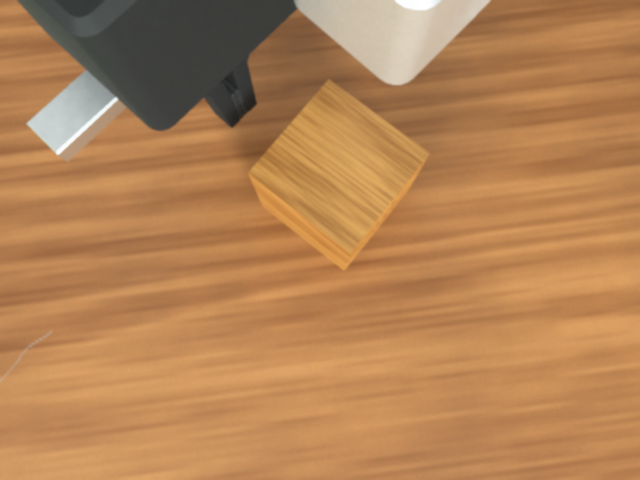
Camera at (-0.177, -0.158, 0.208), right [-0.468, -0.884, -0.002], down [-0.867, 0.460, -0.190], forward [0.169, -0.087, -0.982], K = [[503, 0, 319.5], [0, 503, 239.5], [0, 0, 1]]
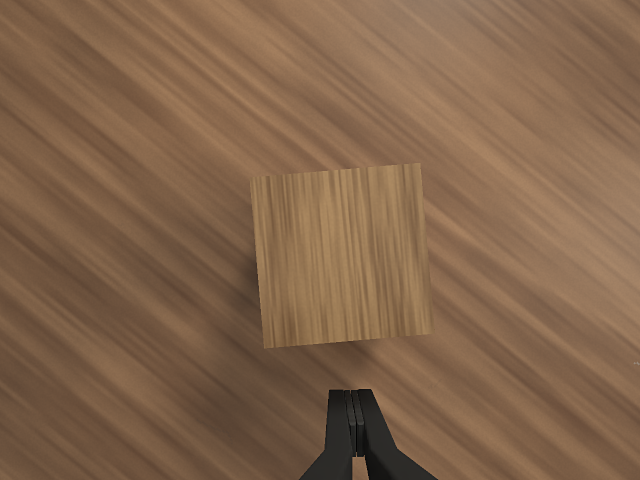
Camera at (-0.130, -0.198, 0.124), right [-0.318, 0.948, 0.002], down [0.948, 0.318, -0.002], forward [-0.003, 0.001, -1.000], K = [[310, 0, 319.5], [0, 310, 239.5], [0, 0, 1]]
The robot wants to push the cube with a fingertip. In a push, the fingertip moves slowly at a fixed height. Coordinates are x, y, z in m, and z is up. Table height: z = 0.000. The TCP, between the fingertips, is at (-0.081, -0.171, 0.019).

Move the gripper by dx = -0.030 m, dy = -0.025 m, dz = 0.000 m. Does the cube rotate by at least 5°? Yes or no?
Yes
